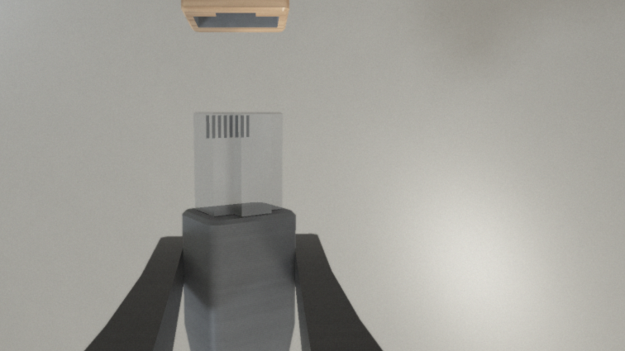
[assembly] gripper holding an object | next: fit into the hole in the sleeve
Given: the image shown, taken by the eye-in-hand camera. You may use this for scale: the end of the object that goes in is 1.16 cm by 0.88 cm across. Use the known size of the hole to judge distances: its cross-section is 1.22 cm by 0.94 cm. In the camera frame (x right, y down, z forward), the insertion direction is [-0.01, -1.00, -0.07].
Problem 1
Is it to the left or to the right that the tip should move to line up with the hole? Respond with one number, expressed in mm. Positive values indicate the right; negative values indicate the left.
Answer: 0.0

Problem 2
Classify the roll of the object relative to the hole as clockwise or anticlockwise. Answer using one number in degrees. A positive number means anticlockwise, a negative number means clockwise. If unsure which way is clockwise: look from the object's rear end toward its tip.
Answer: -30

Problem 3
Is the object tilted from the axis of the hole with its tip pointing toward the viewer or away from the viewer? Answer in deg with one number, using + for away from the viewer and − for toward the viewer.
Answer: -4

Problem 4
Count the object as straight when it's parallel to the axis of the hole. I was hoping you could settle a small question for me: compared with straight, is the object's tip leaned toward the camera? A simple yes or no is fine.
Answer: Yes

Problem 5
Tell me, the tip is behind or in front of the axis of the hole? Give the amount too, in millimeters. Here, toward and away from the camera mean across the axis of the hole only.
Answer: 0.0 mm

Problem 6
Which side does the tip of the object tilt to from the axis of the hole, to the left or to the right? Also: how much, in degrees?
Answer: 0 deg
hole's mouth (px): (237, 22)
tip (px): (238, 111)
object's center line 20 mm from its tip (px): (239, 242)
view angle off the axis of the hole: 77 deg
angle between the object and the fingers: 73 deg
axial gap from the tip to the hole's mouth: 13.2 mm
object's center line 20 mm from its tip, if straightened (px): (239, 244)
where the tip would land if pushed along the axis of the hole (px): (237, 22)
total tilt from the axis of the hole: 4 deg
